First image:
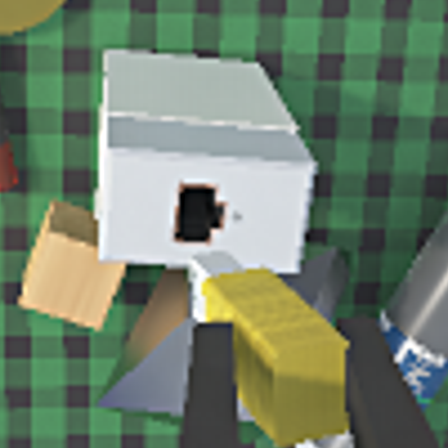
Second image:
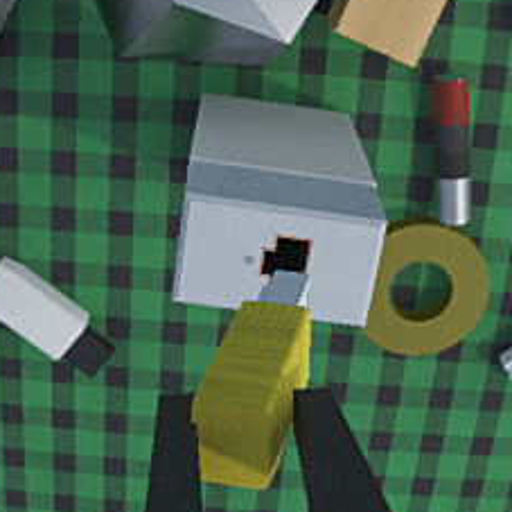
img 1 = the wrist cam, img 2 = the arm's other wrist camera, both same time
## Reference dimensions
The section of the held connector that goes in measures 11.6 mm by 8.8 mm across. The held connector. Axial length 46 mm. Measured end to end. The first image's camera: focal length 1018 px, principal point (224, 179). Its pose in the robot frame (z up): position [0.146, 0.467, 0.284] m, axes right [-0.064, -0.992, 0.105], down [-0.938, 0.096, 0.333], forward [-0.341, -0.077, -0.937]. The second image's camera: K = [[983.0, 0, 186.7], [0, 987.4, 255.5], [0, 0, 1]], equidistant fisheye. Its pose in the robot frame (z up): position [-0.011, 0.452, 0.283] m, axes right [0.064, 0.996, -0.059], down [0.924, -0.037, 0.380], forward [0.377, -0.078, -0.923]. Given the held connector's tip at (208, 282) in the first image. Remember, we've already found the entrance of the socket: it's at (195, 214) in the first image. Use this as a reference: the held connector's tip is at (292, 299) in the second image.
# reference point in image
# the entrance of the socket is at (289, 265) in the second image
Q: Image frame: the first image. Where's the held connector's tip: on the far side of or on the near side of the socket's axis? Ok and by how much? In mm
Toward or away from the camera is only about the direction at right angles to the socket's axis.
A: 3.6 mm to the far side
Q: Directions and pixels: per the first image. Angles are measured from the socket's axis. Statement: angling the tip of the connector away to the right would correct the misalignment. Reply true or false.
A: true
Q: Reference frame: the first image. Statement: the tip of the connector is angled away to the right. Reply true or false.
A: false
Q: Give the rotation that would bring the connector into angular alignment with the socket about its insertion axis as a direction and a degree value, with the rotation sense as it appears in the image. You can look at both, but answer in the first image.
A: clockwise 8 deg
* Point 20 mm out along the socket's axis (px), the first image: (203, 253)
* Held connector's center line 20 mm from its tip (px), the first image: (247, 323)
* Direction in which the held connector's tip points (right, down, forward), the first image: [-0.33, -0.25, 0.91]
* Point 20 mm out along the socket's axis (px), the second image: (293, 306)
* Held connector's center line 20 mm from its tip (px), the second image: (269, 354)
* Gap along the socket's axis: 24.8 mm
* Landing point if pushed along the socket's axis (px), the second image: (288, 249)
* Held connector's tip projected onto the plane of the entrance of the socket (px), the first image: (197, 230)
